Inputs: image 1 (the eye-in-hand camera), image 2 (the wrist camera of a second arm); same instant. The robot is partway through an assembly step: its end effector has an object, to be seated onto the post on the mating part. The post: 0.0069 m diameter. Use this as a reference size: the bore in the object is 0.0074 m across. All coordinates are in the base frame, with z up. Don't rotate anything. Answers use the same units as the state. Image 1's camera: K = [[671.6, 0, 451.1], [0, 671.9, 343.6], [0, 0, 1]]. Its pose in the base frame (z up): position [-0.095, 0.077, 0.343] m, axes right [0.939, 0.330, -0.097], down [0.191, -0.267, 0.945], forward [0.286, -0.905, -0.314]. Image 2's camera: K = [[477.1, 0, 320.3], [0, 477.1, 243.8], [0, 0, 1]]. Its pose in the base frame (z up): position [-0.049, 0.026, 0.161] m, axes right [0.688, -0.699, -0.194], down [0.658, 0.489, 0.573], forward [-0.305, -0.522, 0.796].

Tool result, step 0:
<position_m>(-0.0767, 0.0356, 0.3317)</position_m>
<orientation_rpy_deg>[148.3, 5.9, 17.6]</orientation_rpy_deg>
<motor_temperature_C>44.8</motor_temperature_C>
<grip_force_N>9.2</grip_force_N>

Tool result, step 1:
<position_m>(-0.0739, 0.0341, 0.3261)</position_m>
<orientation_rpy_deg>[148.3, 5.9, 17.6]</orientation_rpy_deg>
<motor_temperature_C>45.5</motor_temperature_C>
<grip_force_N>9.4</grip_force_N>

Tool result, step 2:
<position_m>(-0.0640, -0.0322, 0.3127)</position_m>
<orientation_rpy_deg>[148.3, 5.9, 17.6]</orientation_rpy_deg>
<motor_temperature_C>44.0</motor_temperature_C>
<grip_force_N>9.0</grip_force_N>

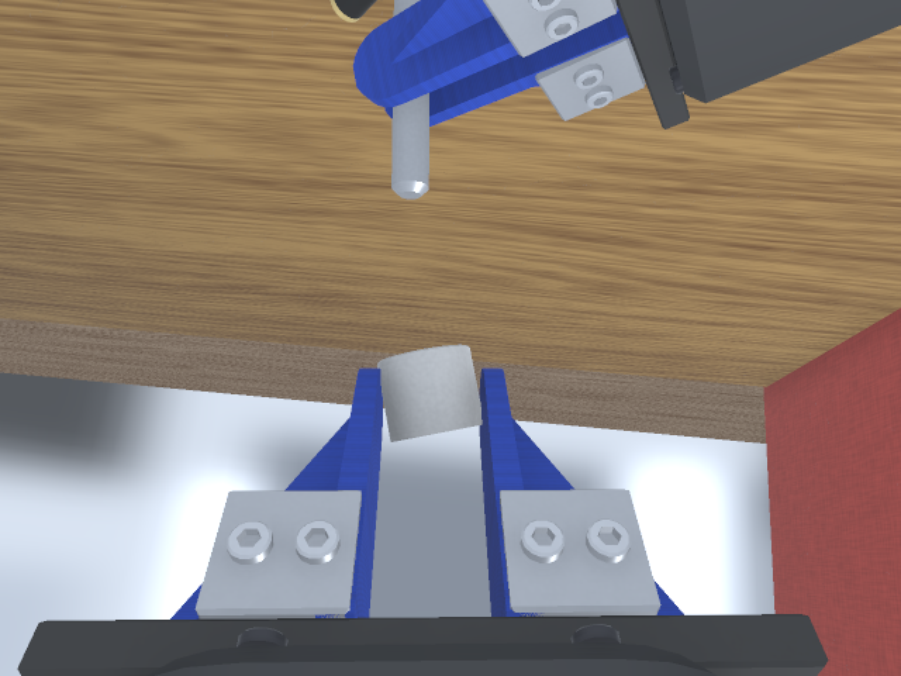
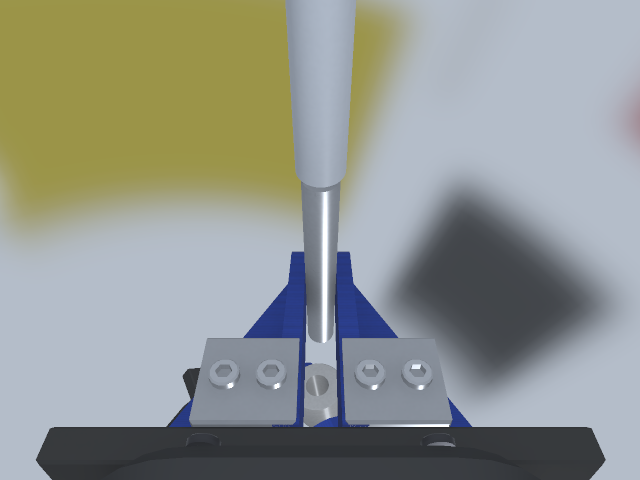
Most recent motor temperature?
44.0 C

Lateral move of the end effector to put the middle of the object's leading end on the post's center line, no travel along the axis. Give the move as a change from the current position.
(-0.0017, -0.0032, -0.0002)

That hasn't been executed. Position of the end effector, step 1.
(-0.0739, 0.0341, 0.3261)
